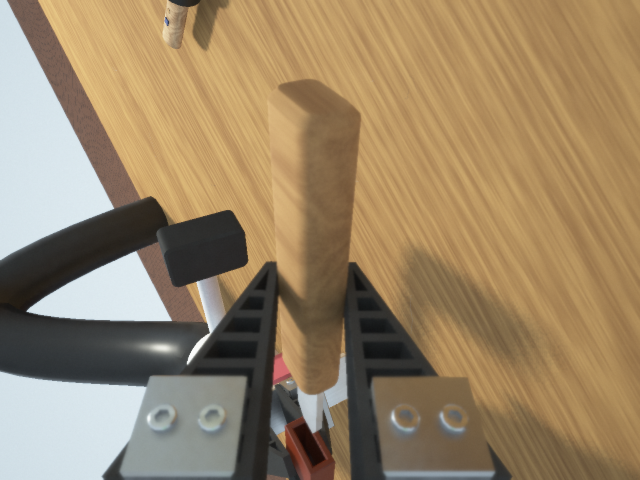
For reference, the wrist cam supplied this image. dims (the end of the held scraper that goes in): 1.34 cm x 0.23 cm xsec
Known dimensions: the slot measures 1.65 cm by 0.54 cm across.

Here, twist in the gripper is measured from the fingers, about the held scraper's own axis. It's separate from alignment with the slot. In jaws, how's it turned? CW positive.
-29°
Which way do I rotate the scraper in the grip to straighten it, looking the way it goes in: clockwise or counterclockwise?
clockwise
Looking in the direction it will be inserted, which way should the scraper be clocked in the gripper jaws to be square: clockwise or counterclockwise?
Clockwise
